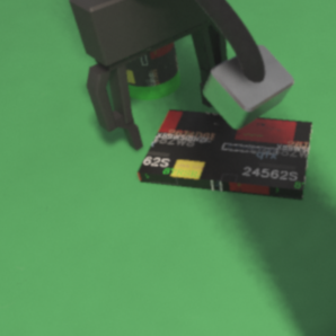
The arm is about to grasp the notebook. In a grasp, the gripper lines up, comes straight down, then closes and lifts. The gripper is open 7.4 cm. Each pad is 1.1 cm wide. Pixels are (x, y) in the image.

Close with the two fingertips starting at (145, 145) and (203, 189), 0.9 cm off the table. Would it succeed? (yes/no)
no
